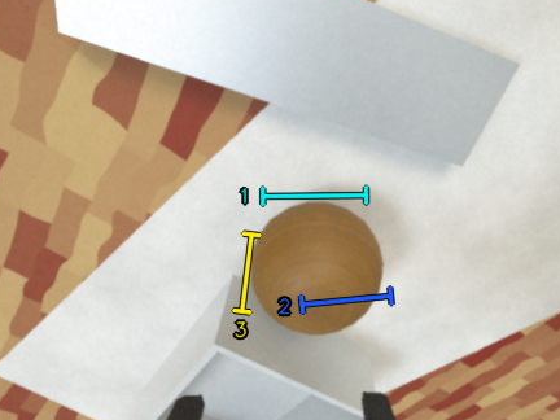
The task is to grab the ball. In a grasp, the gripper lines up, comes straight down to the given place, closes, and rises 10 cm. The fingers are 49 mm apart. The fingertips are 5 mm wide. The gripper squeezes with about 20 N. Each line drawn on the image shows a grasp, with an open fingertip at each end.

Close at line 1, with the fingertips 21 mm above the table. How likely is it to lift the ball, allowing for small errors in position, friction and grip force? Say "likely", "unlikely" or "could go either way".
unlikely
